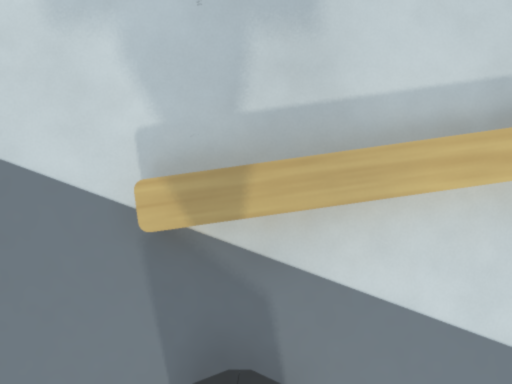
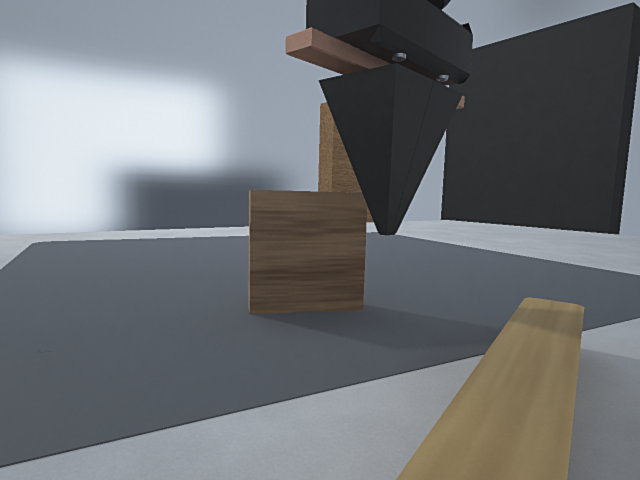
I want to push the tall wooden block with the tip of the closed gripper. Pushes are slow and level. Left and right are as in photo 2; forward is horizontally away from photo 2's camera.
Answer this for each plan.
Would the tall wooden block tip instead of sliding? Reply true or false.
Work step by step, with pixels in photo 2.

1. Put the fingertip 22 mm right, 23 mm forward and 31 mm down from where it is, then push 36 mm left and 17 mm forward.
Center of mass: (307, 250)
Path: (420, 293) to (346, 283)
The push is 13 mm up, and the edge of the base is 21 mm past the center of mass.
Tipping takes table friction over about 1.6, and most tables have less.
Answer: false
